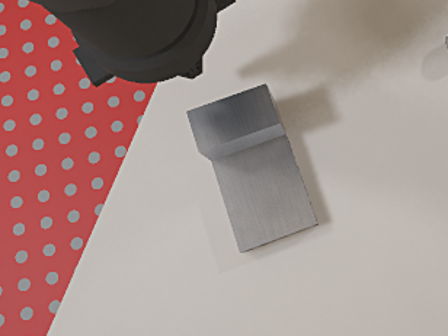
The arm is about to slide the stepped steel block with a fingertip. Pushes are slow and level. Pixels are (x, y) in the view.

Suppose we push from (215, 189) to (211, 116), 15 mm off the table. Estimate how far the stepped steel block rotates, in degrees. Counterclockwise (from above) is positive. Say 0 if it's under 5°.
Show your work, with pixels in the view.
In the view, it goes mostly up.
The center of mass is at (249, 151).
The push's line passes left of the center of mass.
Pushing up, left of the center of mass, turns it clockwise.
Answer: -42
